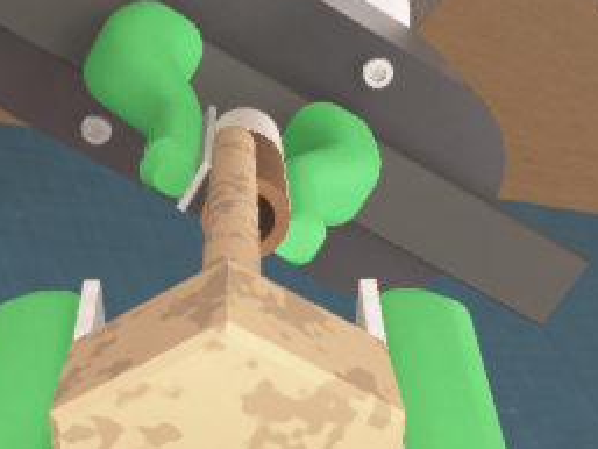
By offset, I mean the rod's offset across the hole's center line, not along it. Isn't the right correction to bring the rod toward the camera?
No
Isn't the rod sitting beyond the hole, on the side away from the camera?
No
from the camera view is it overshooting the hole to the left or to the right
to the left
